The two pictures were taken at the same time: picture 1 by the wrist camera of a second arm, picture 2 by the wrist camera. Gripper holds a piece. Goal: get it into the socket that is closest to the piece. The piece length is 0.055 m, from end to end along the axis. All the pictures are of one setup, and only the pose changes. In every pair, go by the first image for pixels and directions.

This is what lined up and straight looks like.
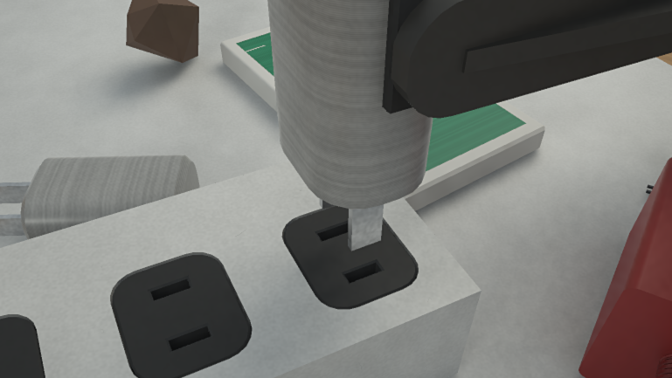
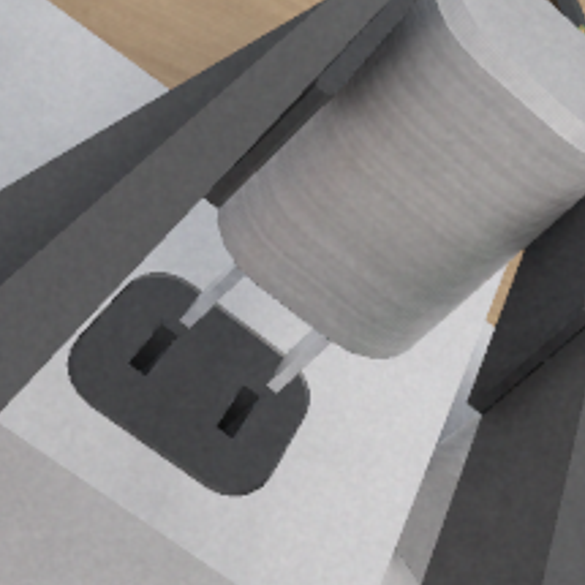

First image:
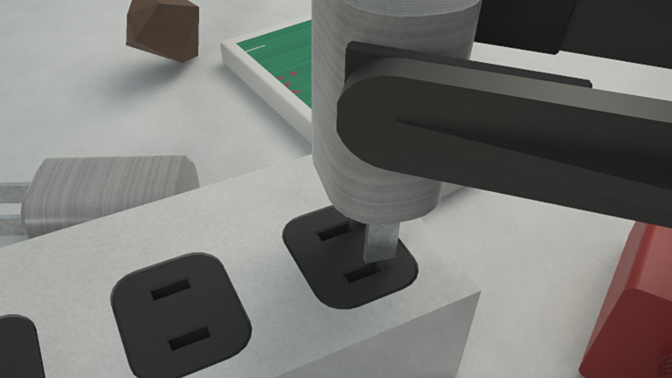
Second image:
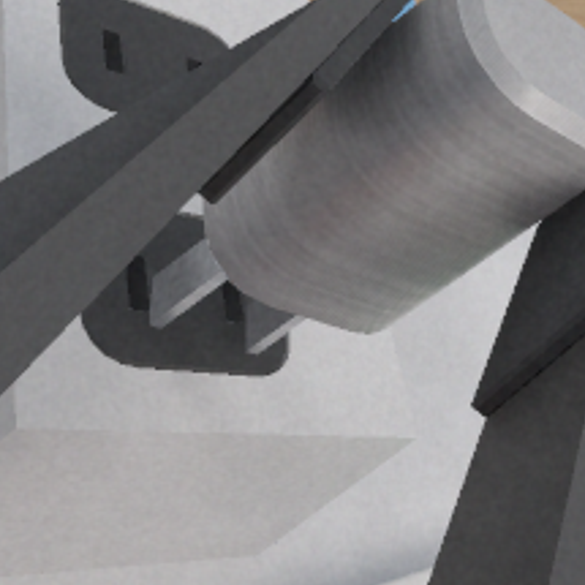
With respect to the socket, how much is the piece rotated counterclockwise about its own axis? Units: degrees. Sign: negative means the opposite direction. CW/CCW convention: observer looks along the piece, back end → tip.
-9

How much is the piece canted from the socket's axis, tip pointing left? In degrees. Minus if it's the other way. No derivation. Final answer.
2

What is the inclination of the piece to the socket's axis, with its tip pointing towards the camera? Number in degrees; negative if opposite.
1

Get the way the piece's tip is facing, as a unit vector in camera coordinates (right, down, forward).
[-0.04, 0.69, 0.73]

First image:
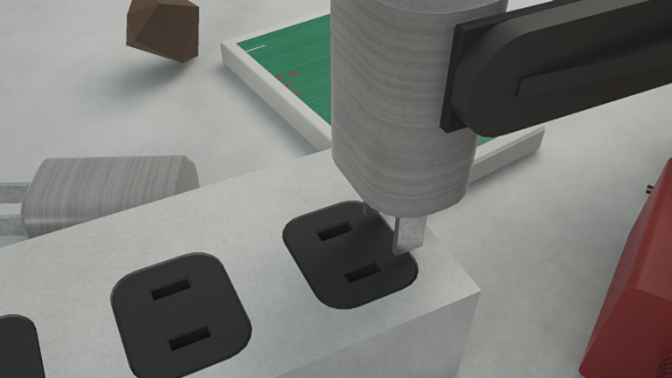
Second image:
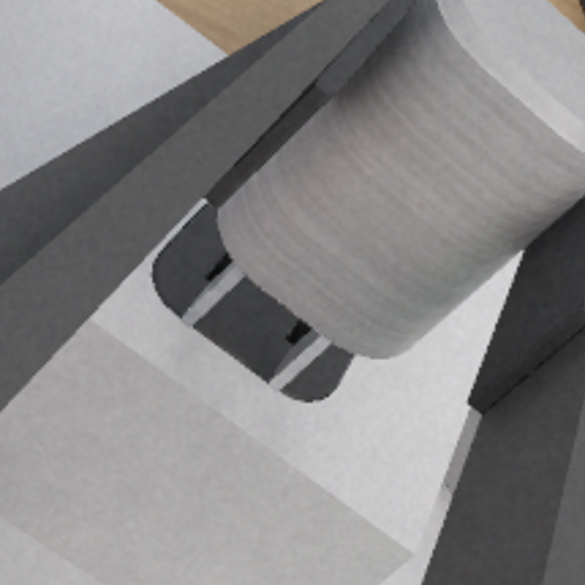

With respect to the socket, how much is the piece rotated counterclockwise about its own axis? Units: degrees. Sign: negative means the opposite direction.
0

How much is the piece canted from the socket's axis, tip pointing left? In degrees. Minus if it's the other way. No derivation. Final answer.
0

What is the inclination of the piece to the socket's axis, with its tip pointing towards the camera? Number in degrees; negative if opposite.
0

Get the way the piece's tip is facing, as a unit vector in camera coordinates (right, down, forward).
[-0.01, 0.67, 0.74]

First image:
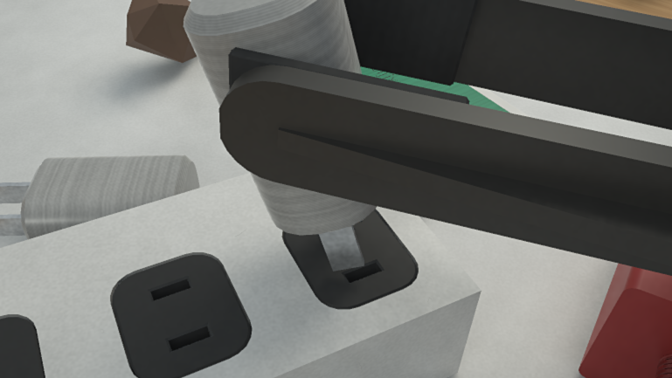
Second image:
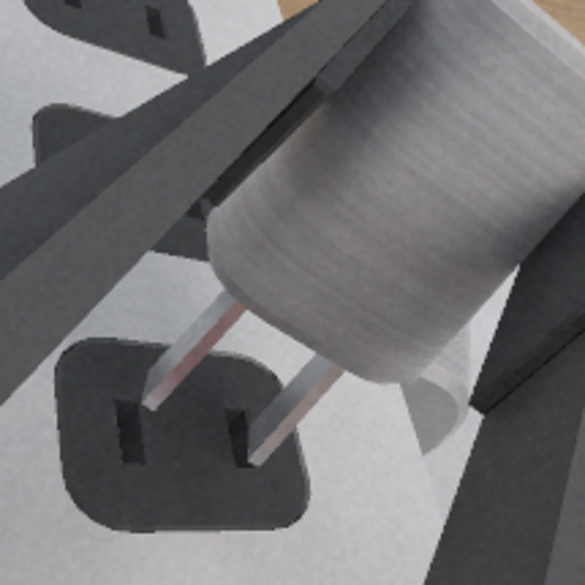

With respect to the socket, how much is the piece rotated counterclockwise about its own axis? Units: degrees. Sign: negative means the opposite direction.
-26

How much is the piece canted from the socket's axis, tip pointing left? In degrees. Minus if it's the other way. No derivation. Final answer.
-15

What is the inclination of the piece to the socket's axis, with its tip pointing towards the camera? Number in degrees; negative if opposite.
2

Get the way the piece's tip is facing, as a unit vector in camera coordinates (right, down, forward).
[0.24, 0.68, 0.70]

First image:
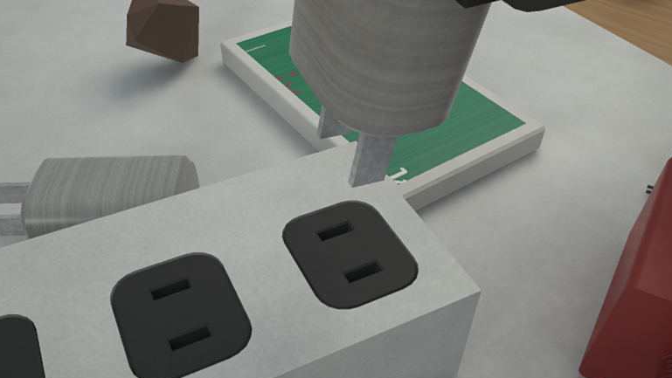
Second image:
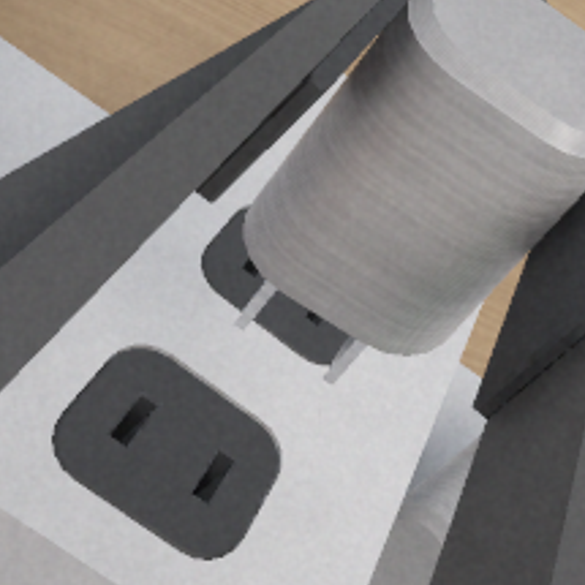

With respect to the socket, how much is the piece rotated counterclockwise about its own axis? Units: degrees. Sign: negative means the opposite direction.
0

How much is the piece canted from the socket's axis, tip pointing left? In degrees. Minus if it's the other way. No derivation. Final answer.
9

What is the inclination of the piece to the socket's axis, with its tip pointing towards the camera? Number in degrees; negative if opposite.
-3

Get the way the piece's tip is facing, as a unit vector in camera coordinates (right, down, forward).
[-0.17, 0.62, 0.77]

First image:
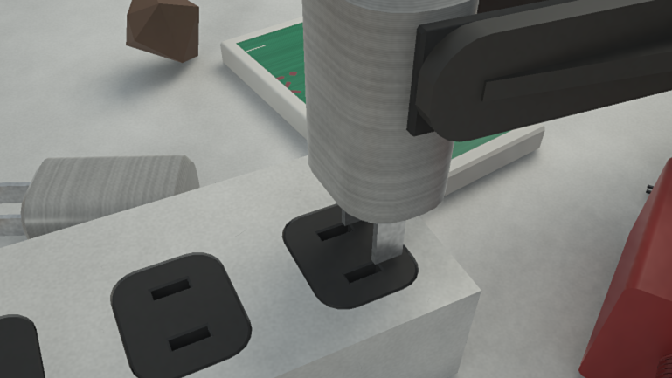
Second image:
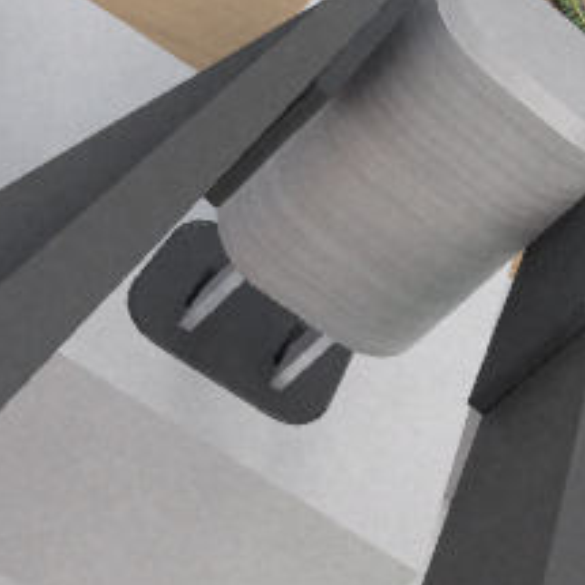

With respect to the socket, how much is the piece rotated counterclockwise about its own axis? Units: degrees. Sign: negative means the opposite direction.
1

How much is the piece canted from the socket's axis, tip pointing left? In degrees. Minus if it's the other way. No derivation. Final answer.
0

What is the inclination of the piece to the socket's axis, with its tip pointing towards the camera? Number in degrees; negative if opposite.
2

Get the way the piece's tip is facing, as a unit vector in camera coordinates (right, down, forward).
[-0.01, 0.70, 0.71]
